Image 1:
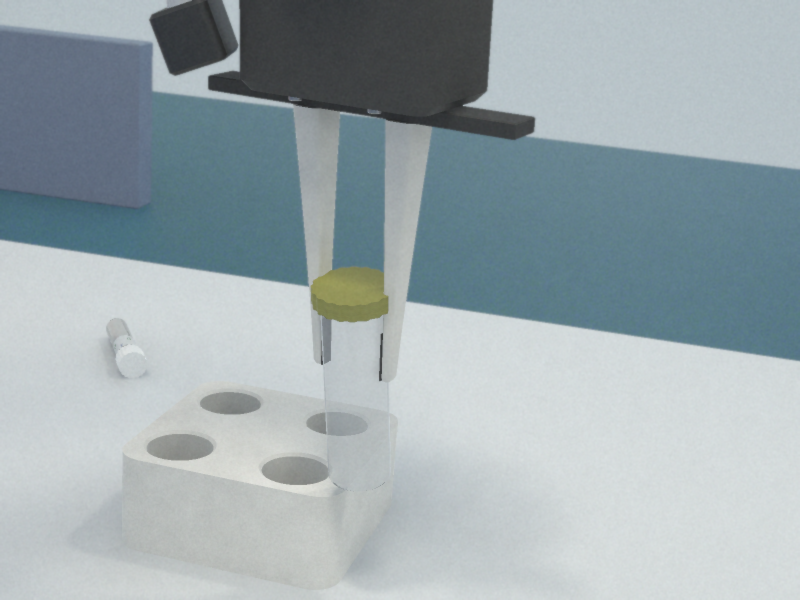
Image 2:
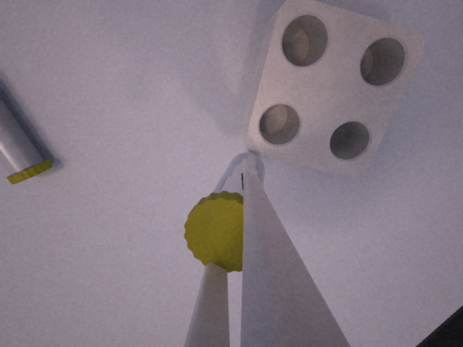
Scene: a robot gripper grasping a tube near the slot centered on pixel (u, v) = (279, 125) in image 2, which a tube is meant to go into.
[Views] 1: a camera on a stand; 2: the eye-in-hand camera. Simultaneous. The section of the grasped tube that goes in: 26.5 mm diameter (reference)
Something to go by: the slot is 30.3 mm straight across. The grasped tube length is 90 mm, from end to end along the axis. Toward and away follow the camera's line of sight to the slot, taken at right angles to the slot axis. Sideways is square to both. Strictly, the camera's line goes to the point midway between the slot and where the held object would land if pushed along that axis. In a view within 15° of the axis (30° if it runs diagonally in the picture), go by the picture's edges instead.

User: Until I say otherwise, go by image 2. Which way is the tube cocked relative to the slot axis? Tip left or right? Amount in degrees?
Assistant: 7° right
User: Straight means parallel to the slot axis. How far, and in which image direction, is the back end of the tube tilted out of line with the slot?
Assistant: 7° to the left
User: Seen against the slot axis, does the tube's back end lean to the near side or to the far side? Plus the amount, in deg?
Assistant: 9° to the near side
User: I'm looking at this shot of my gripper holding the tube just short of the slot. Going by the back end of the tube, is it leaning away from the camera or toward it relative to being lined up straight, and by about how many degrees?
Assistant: Toward the camera, 9°
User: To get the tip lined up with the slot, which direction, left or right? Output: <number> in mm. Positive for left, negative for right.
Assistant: -36.3
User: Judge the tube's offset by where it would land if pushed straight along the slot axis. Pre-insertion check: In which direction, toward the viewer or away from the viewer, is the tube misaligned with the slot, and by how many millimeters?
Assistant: Away from the viewer, 14.4 mm
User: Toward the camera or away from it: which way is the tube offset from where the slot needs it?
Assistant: Away
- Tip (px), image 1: x=359, y=474
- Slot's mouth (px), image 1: x=295, y=468
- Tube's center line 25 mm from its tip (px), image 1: x=357, y=425
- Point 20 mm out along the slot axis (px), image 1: x=297, y=427
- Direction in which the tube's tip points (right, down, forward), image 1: [0.01, 0.88, 0.48]
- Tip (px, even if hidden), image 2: x=246, y=169
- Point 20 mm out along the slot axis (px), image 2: x=286, y=131
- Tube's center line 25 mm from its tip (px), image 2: x=243, y=181
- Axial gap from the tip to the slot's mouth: 12.3 mm
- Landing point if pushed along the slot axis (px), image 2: x=245, y=164
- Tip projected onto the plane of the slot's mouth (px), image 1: x=357, y=500
